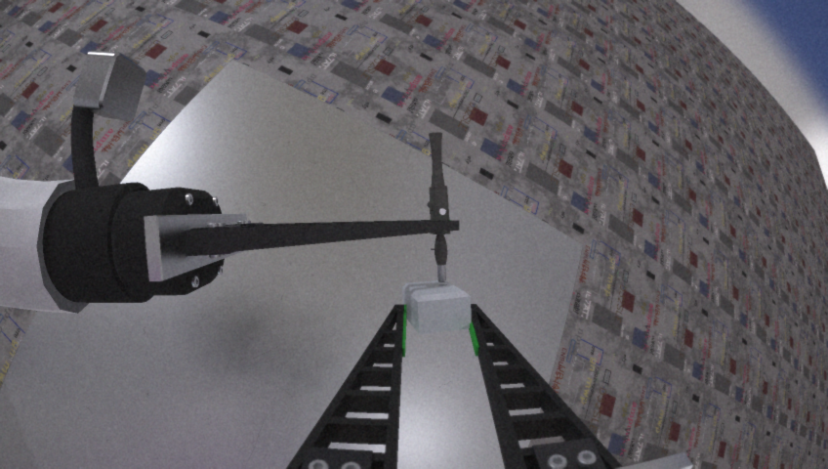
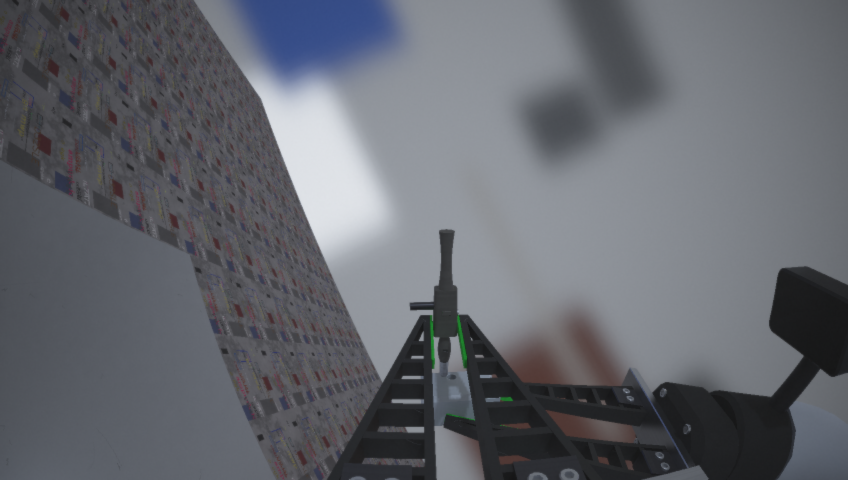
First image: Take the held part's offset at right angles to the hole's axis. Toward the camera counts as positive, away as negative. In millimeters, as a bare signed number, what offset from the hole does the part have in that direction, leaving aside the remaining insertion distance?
-3.9
